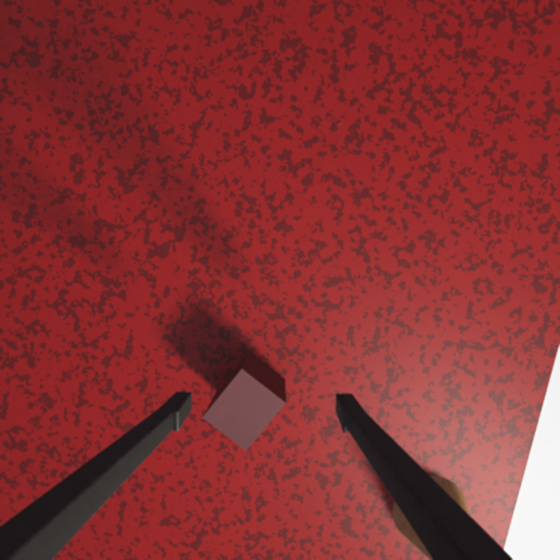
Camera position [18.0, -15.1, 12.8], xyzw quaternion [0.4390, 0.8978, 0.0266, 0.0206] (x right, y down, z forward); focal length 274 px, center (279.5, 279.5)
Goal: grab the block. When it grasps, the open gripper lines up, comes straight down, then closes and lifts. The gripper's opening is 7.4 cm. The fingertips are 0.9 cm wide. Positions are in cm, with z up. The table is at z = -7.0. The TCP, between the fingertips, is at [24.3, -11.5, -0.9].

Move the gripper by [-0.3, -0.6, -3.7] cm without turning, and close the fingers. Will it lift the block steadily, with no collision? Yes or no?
No

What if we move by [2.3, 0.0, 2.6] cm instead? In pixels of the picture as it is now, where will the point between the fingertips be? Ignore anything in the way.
[225, 473]

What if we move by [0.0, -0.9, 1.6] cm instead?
[245, 407]

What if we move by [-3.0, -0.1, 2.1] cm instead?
[299, 371]

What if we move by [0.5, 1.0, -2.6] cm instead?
[274, 394]
